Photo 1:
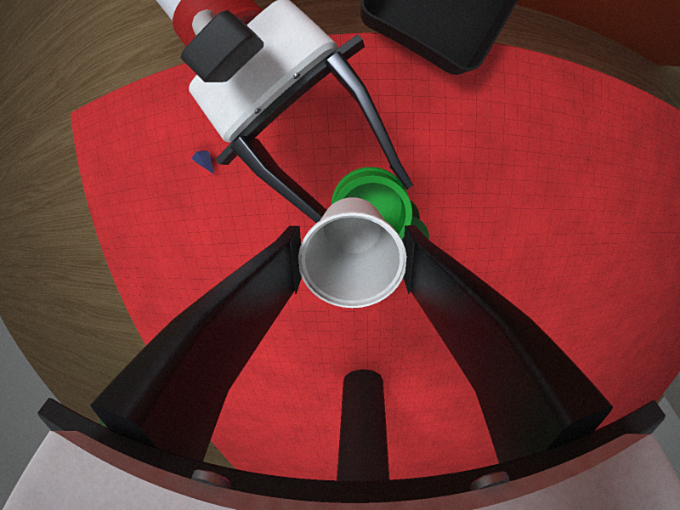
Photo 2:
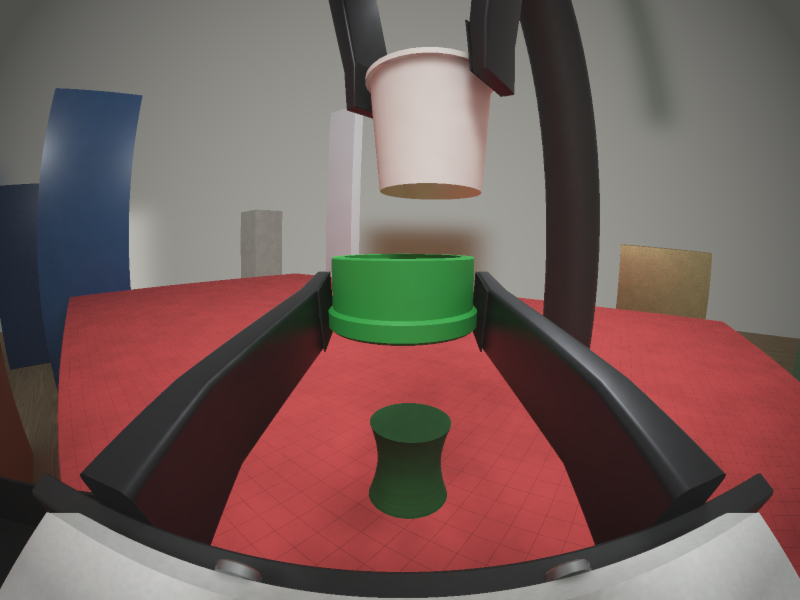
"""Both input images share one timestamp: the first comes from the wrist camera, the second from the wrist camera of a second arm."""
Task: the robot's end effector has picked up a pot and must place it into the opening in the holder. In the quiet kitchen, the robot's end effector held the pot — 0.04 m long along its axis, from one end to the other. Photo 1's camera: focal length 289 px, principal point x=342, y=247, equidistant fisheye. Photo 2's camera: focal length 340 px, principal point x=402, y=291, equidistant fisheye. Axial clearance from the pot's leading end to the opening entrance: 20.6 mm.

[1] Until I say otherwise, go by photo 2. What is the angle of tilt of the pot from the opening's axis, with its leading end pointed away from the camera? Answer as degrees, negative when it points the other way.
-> -1
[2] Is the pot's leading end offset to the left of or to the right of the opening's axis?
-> right
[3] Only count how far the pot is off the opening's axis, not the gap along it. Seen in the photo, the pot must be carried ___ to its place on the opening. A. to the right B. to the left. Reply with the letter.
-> B
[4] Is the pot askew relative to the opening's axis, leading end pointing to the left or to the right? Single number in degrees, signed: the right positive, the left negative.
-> -1
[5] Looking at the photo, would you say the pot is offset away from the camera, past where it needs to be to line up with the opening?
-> No
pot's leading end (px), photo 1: x=352, y=226
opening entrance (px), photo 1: x=372, y=215
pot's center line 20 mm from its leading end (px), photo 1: x=352, y=243
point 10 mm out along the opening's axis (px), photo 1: x=373, y=221
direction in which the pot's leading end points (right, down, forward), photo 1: [0.03, -0.44, 0.90]
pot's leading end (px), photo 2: x=430, y=192
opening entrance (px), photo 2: x=402, y=255
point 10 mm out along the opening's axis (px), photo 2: x=402, y=226
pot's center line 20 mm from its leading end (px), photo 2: x=430, y=133
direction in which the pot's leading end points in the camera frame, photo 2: [-0.01, 0.99, 0.13]
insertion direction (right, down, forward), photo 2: [0.00, 0.99, 0.14]
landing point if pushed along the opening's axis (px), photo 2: x=430, y=257
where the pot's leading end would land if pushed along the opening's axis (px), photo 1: x=352, y=214
